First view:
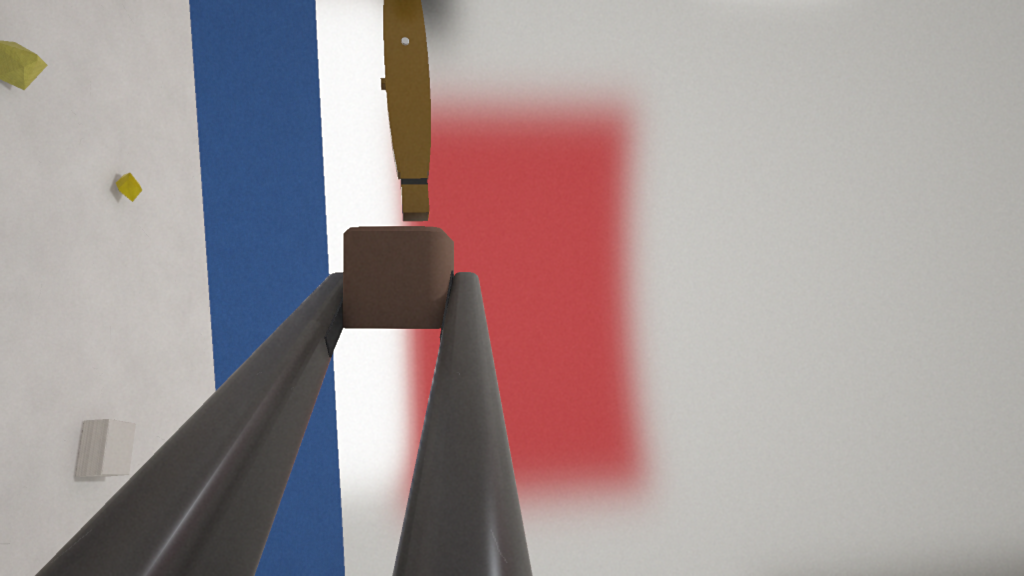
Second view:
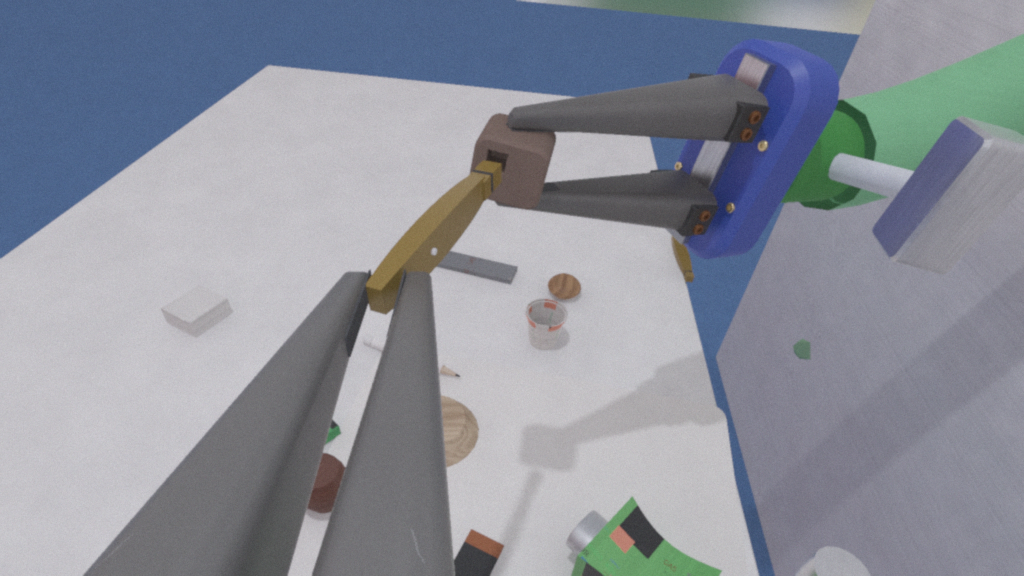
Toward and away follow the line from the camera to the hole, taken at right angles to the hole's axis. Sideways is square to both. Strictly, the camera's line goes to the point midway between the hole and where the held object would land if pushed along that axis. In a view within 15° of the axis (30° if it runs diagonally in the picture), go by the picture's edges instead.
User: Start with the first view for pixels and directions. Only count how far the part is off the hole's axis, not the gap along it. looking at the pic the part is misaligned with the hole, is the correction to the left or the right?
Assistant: to the right
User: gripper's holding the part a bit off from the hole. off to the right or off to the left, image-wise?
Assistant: to the left
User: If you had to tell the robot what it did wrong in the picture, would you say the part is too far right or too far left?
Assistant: I'd say it's too far left.
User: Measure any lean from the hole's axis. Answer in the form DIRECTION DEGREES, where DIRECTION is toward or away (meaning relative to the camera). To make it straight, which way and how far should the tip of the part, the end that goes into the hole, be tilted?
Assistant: away 12
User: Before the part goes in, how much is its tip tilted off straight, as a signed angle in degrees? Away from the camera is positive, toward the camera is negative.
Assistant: -12°
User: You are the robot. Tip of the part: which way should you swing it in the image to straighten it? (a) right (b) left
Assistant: b
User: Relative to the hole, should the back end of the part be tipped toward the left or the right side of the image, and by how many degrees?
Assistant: Toward the right side, 4 degrees
